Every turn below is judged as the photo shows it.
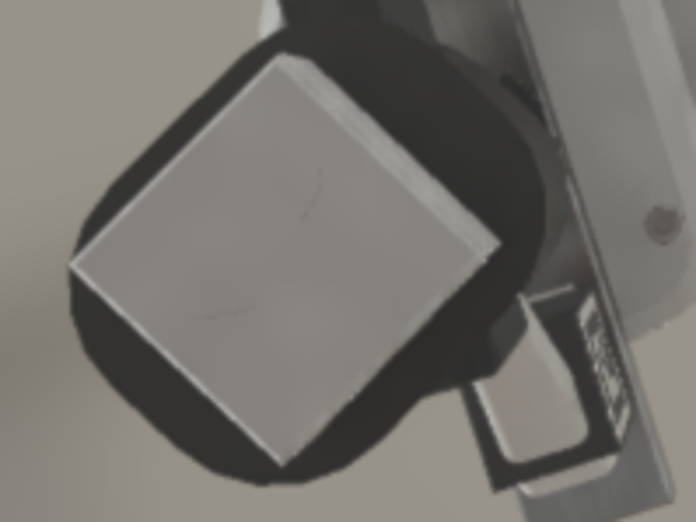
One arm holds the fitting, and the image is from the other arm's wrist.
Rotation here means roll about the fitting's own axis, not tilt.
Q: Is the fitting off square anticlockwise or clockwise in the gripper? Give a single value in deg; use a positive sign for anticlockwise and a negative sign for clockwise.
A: 28

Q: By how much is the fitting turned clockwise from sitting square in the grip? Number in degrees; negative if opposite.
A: -28
